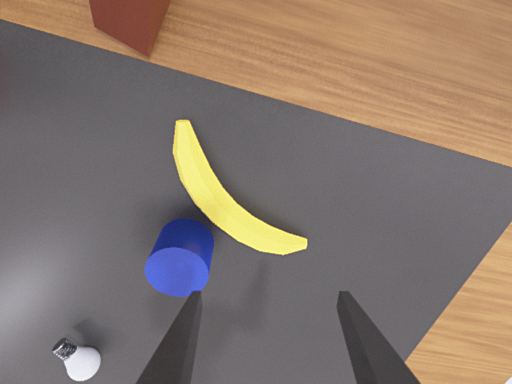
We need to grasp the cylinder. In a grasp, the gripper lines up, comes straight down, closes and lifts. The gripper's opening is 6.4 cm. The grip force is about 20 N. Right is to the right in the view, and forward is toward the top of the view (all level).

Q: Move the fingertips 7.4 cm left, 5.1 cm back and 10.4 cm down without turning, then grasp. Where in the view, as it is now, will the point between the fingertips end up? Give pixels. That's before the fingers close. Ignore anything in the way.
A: (174, 250)

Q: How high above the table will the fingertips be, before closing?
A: 2.9 cm

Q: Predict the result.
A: It's held firmly, and lifts cleanly.
